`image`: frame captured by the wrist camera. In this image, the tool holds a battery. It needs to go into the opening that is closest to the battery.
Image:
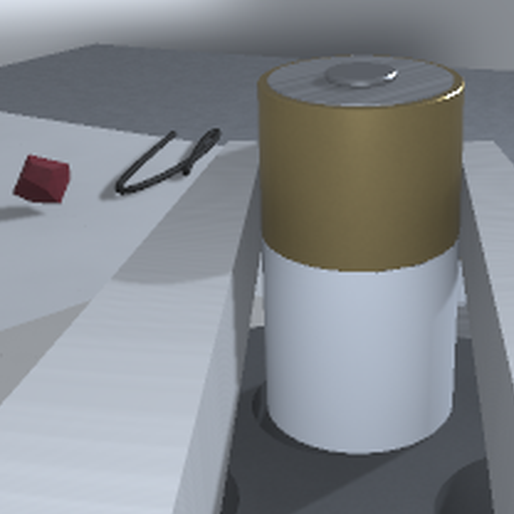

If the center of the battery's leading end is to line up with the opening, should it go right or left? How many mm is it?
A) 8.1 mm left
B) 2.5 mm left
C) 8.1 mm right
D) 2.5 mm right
B
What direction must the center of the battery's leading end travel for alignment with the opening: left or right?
left
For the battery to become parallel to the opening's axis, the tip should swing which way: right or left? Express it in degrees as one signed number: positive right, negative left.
0
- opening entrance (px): (345, 402)
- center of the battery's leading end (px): (359, 402)
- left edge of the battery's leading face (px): (267, 400)
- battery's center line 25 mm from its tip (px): (360, 281)
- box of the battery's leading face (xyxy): [267, 356, 451, 454]
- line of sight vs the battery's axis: 56 degrees
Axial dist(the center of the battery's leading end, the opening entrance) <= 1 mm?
yes
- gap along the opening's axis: 0.2 mm
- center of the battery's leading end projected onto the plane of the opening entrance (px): (359, 402)
